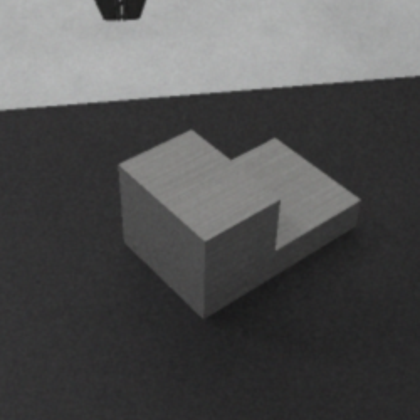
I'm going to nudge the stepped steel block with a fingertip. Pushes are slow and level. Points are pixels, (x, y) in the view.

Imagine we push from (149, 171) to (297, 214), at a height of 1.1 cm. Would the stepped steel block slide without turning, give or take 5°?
No
